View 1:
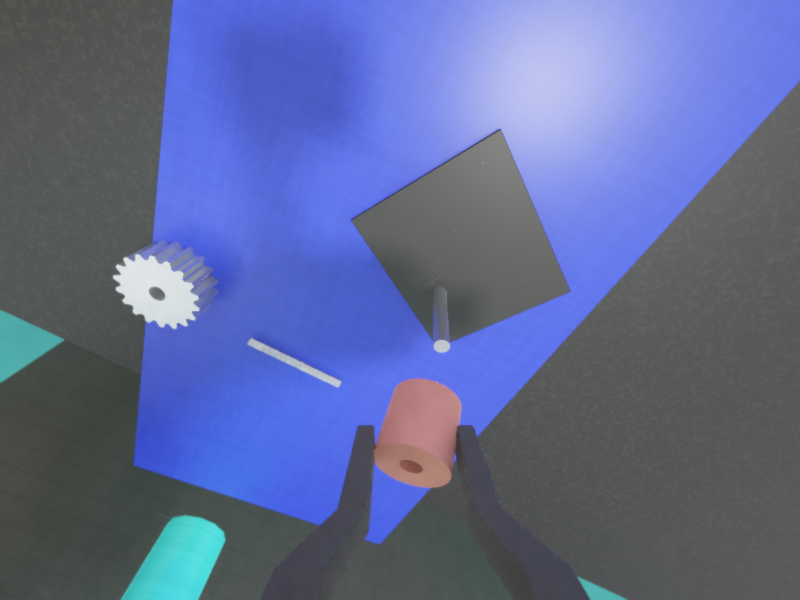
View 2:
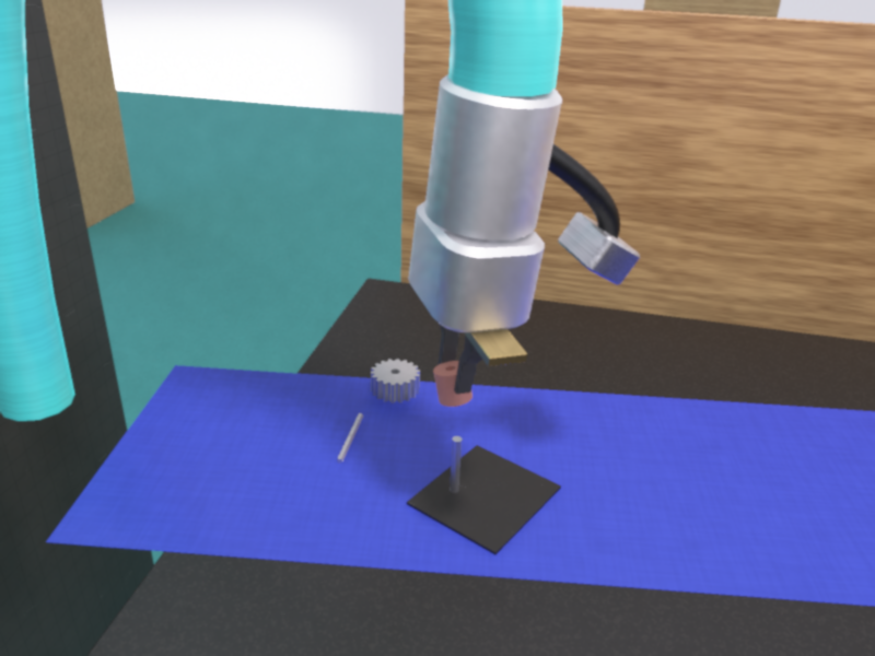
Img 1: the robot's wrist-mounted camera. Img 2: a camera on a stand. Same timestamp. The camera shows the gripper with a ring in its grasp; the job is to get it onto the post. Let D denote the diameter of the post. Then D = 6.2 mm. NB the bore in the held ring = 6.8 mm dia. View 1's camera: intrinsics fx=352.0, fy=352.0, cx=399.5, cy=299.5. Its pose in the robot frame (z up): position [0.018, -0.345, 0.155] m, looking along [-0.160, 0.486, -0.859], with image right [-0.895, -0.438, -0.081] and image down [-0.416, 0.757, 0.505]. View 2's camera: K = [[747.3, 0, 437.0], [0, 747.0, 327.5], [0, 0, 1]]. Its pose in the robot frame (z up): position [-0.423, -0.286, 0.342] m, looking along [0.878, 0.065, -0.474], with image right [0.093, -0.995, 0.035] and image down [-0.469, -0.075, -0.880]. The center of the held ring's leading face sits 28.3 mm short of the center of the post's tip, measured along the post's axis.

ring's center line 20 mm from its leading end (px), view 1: (412, 460)

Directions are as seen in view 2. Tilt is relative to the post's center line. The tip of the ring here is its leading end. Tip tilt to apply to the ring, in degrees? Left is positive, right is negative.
+12°

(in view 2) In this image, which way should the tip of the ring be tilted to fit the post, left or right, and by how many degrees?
Left, 12 degrees
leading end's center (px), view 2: (455, 398)
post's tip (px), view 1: (441, 346)
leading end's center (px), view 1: (427, 401)
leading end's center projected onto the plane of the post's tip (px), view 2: (453, 434)

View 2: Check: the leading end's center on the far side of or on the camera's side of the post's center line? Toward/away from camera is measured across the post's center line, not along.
far side
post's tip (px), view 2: (457, 439)
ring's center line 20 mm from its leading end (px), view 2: (450, 370)

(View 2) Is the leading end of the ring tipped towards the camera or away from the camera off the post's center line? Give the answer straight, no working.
towards
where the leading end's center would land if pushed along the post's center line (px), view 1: (428, 346)

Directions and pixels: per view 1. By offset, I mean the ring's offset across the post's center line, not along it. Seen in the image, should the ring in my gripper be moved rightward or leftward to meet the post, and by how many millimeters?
Rightward, 5 mm

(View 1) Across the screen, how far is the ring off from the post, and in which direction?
5 mm to the left
